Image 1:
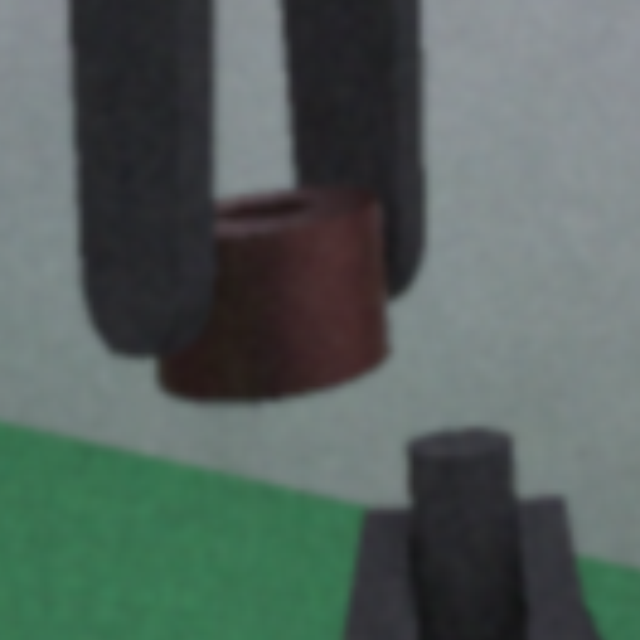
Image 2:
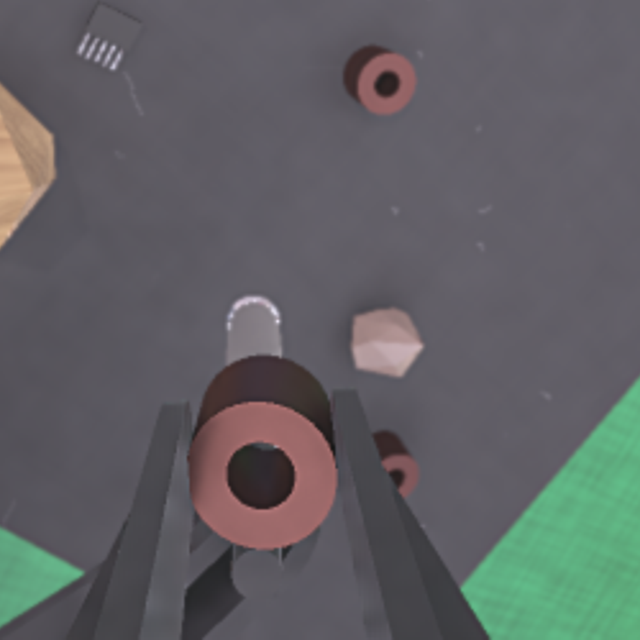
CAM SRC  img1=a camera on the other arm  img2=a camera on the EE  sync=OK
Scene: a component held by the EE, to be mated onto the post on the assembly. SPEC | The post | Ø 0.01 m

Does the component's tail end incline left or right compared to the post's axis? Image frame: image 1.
Left
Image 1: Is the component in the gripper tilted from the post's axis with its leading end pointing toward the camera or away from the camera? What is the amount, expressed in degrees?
Away, 4.9°
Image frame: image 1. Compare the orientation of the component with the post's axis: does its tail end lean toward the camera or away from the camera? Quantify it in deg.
Toward, 4.9°
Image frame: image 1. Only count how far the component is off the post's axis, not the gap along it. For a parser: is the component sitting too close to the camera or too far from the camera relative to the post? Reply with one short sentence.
It is too far from the camera.
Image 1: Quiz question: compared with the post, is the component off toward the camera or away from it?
Away from it
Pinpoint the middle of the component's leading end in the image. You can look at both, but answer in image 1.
[275, 366]
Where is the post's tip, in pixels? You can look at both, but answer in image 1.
[459, 441]
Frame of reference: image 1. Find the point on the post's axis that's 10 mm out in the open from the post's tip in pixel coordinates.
[451, 326]
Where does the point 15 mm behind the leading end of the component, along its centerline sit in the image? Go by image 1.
[264, 225]
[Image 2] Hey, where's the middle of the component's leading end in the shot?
[266, 419]
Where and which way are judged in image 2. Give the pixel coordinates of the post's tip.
[257, 574]
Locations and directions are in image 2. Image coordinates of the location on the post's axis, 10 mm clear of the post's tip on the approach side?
[257, 615]
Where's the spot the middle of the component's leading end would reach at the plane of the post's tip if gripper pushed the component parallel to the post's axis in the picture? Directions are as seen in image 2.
[265, 411]
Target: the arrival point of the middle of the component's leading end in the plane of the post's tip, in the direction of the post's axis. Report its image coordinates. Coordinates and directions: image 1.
[276, 396]
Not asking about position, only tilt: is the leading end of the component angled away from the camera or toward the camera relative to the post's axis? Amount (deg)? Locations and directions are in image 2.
Toward, 2.7°
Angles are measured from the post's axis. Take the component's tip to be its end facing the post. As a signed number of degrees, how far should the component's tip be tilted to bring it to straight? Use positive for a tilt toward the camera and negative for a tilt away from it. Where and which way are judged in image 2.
-2.7°
